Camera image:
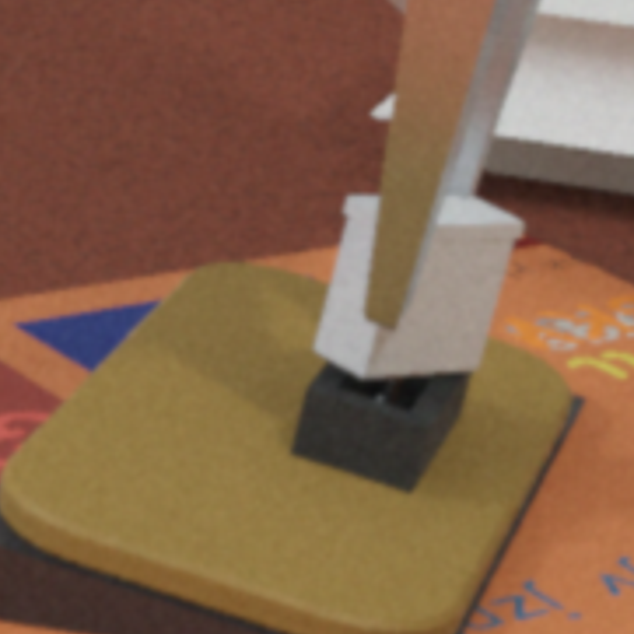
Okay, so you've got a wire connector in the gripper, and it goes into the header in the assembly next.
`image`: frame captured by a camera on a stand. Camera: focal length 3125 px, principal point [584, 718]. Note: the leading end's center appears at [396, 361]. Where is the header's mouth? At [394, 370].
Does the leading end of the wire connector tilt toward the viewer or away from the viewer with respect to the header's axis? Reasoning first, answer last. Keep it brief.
Leading end at [396, 361]
10 mm back along its center line: [417, 285]
If it were straight, that would be at [416, 287]
The difference has a component of 2.7 px away from the viewer
At about 2.92 px/mm, that's 2.7 / 2.92 = 0.9 mm
Its back end leans asin(0.9 / 10) = 5° that way, so its leading end points toward the viewer
So: Toward

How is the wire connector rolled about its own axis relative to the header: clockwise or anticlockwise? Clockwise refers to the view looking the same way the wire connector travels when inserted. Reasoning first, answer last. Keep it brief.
Across its leading end, its midline runs from [372, 348] to [421, 375]
Matched to the header, that would run from [363, 351] to [429, 372]
So it's rolled about 31° clockwise
So: Clockwise

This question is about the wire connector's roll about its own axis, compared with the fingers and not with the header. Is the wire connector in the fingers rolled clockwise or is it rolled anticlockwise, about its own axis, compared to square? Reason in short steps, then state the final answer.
Across its leading end, its midline runs from [372, 348] to [421, 375]
Square in the fingers, that would run from [363, 351] to [429, 372]
So it's rolled about 31° clockwise
So: Clockwise

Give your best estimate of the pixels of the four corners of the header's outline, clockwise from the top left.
[379, 330], [449, 353], [410, 412], [337, 387]

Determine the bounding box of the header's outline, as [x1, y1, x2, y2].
[337, 330, 449, 412]

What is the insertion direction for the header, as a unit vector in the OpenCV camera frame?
[-0.27, 0.85, 0.46]

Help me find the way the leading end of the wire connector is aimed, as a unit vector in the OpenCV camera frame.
[-0.27, 0.89, 0.37]

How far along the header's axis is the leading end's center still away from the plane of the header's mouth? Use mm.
1.1 mm

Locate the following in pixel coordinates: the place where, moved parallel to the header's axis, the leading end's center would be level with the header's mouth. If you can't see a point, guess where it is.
[394, 370]

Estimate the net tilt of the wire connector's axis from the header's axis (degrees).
5
